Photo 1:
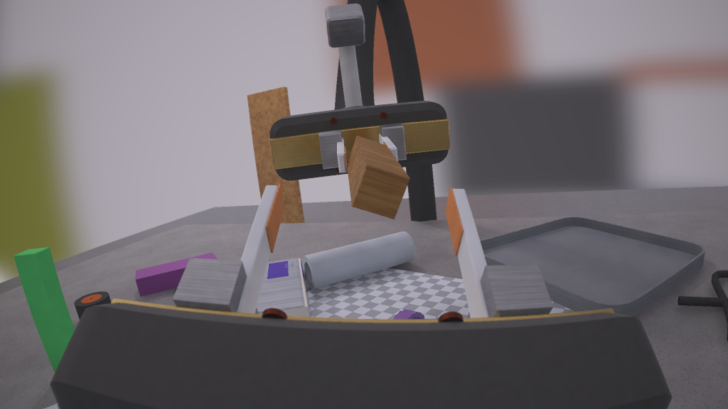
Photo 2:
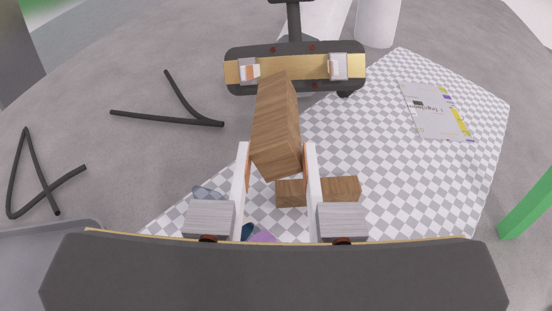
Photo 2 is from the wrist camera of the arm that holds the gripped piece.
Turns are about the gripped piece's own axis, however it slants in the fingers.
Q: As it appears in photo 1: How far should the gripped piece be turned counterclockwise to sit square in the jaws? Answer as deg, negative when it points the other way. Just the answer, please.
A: 25
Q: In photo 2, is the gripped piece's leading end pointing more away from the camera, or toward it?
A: Away
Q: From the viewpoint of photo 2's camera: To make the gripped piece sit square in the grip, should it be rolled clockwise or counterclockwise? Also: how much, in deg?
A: 25° clockwise
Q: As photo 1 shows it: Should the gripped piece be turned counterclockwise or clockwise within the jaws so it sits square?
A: Counterclockwise
